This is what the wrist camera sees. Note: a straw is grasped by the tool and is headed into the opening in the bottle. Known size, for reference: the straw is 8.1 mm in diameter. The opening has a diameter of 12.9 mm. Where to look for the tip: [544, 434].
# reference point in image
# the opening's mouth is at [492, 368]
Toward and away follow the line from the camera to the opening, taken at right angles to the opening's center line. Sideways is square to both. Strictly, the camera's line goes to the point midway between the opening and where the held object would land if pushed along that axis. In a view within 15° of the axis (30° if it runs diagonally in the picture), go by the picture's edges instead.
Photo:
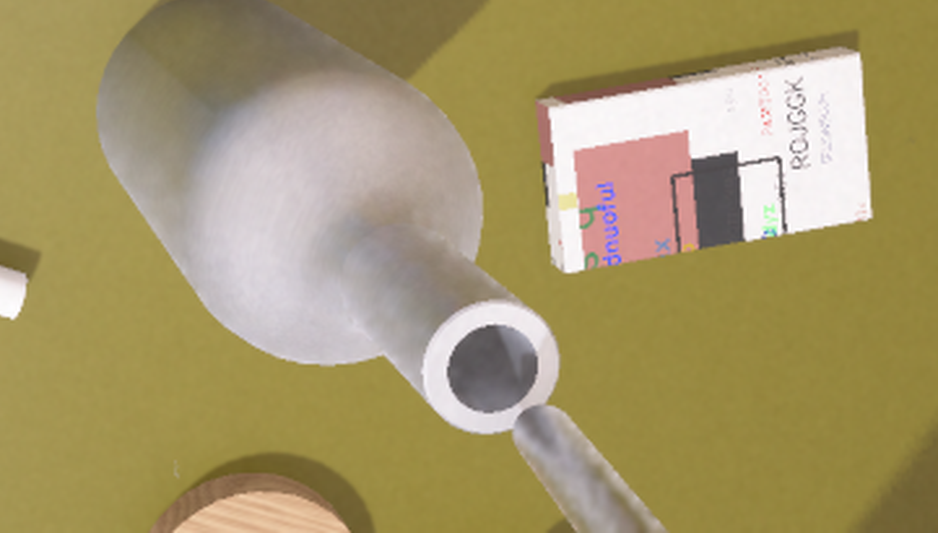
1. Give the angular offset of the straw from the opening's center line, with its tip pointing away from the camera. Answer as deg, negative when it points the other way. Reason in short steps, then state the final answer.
If it were straight, the straw would be seen about 38° from end-on
It's seen about 22° from end-on
Its back end leans 38 - 22 = 16° closer to the camera, so its tip points farther from the camera
Answer: 16
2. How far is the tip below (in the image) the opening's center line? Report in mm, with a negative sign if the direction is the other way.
1.7
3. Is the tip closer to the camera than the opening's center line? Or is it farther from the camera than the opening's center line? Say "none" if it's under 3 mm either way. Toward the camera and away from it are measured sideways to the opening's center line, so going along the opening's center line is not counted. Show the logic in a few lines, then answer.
Tip at [544, 434], opening at [492, 368]
Gap along the axis ≈ 5.5 mm
Pushed straight in, it lands at [523, 415]
Its miss has a component of 54.8 px farther from the camera
Scale that way ≈ 6.68 px/mm
Offset = 54.8 / 6.68 = 8.2 mm
Answer: farther
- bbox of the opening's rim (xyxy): [447, 324, 538, 412]
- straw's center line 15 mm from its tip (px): [577, 476]
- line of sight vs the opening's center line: 35°
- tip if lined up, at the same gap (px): [512, 387]
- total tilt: 16°
